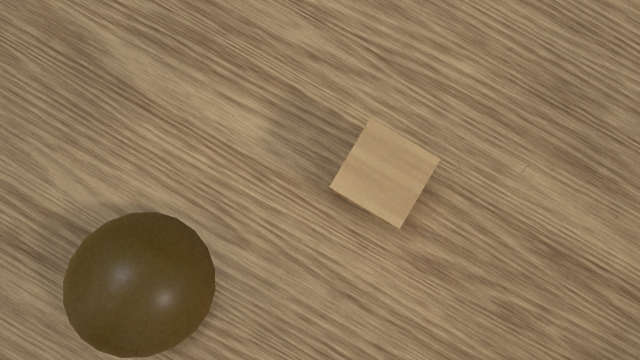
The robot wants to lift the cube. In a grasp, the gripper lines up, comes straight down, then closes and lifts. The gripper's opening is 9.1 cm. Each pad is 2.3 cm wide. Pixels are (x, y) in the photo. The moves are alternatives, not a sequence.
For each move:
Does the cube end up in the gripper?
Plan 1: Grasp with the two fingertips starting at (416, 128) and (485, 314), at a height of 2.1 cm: No.
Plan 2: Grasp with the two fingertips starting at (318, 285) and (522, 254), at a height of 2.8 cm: No.
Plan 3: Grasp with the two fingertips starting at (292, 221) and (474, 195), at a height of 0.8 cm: No.
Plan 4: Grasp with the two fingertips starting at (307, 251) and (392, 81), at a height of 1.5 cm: Yes.
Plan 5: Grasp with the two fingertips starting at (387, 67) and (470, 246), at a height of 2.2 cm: No.
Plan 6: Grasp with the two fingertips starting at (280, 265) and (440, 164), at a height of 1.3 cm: Yes.
